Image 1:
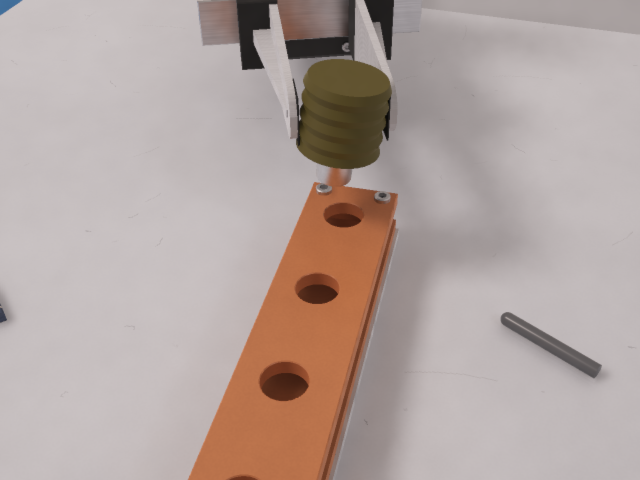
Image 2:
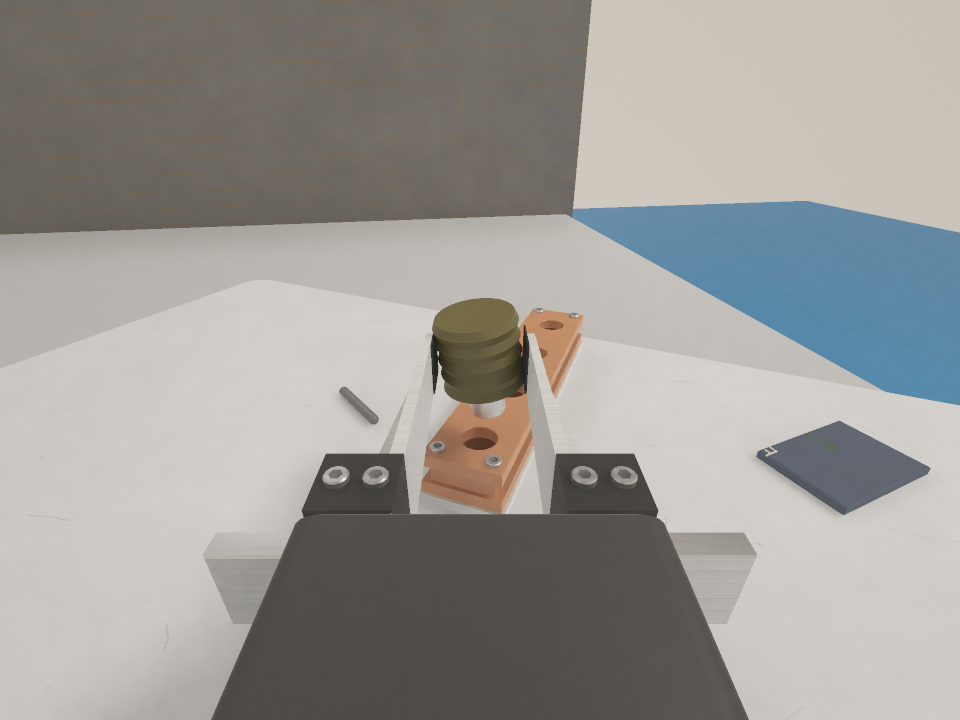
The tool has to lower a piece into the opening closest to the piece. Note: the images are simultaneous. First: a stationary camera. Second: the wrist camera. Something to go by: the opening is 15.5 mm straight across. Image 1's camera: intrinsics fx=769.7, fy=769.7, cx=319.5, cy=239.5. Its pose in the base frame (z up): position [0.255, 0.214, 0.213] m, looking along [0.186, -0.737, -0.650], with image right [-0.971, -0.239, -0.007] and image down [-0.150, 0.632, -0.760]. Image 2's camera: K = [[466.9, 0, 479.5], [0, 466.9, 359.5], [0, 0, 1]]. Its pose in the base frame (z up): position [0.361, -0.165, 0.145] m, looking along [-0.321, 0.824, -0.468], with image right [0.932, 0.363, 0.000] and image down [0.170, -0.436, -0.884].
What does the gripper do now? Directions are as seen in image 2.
Swing the piece's back end 8° to the right and 2° further from the camera, pivoting on its tip. Move the piece 3.9 mm to the left and 2.7 mm further from the camera. Then guide it straight in.
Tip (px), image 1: (333, 177)
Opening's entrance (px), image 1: (343, 214)
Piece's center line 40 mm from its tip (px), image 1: (348, 81)
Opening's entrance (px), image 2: (479, 437)
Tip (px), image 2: (488, 409)
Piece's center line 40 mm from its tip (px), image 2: (474, 318)
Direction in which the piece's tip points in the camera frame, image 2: [0.13, 0.86, 0.49]
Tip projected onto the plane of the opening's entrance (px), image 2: (488, 441)
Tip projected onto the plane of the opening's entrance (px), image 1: (333, 210)
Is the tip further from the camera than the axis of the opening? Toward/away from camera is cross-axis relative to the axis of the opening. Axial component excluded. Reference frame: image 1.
Yes
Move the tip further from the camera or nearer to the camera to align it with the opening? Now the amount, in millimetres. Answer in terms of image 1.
Nearer, 2.2 mm
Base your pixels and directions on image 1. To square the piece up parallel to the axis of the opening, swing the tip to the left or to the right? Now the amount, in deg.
Right, 7°
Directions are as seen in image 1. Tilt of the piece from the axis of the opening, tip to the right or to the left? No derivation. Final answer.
Left
